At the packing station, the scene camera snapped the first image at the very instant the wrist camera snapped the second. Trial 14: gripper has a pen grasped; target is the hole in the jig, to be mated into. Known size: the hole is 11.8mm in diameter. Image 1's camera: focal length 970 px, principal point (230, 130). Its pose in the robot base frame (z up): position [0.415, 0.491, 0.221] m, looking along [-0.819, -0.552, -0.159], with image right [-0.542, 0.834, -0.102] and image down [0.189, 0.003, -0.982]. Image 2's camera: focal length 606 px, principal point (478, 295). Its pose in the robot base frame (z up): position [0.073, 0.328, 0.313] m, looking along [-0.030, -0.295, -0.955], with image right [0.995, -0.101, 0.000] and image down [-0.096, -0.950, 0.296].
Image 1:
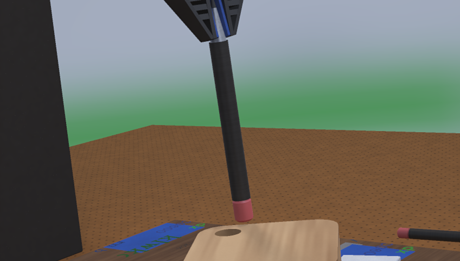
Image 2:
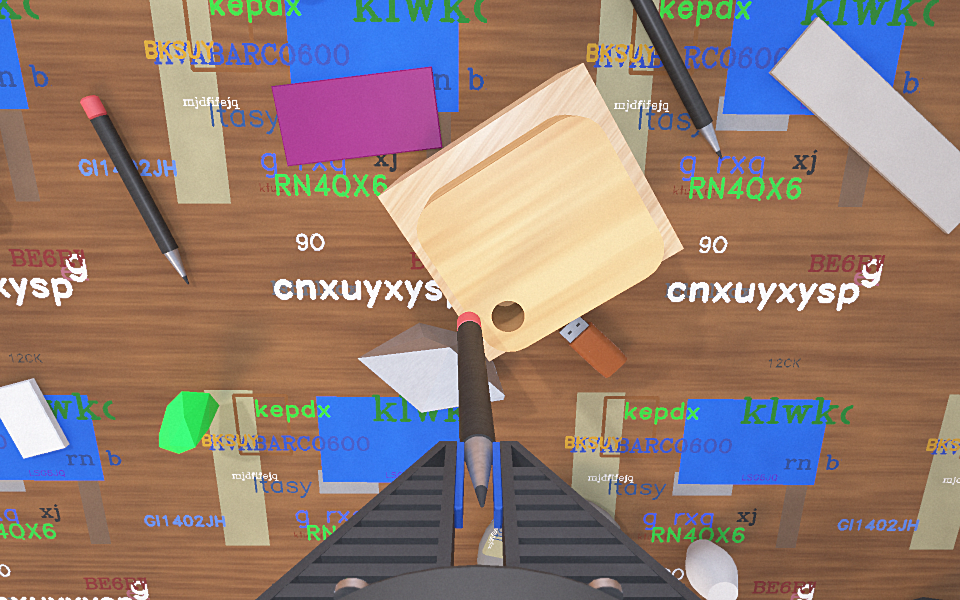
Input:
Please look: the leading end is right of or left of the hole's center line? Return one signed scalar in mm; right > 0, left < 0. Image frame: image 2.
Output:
-14.0
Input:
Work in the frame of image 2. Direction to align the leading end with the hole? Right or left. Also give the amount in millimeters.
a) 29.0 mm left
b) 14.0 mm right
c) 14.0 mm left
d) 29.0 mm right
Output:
b
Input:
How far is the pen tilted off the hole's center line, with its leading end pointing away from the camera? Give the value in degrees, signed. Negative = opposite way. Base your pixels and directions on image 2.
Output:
-1.3
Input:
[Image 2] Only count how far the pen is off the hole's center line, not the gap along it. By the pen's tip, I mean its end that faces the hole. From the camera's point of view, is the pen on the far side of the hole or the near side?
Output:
The far side
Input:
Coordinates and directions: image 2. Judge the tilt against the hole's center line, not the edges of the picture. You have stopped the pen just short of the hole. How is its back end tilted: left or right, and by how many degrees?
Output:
Right, 2.3°
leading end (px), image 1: (244, 220)
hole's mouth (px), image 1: (227, 232)
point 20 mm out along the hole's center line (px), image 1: (223, 188)
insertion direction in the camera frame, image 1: [0.10, 0.98, 0.16]
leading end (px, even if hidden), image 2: (468, 321)
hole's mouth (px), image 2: (508, 316)
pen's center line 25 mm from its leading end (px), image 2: (470, 350)
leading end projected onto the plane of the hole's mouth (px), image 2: (468, 320)
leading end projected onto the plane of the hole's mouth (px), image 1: (244, 223)
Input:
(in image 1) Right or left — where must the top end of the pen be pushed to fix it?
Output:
It must be pushed to the right.
